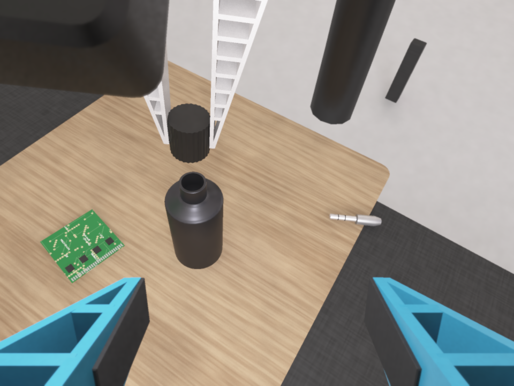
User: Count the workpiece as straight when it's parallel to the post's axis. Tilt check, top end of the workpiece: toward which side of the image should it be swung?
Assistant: Left
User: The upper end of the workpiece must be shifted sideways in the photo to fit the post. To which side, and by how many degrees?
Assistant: Left, 2.4°
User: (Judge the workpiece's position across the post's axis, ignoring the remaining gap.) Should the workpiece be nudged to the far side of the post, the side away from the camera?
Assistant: No
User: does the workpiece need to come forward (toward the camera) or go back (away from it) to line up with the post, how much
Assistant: forward, 5 mm
